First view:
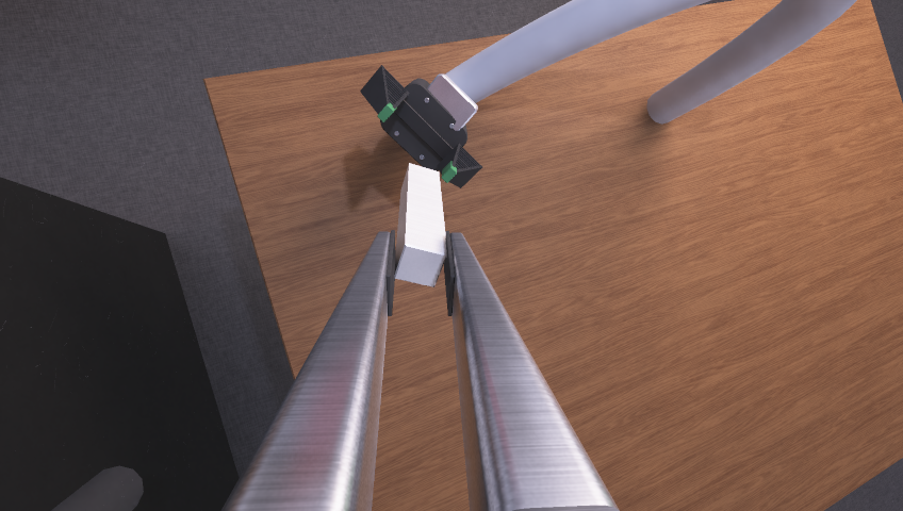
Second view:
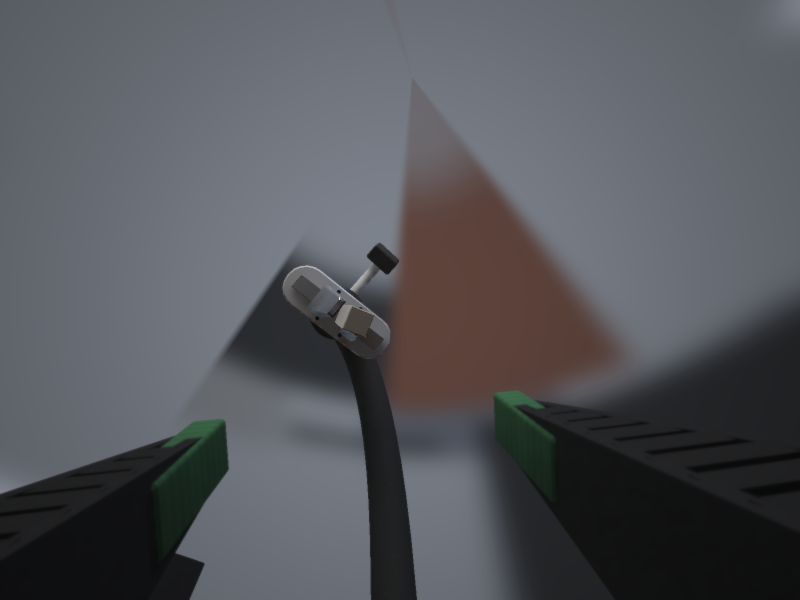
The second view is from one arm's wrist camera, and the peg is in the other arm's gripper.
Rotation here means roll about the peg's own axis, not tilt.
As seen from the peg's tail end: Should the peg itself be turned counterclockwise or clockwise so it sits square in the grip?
Counterclockwise
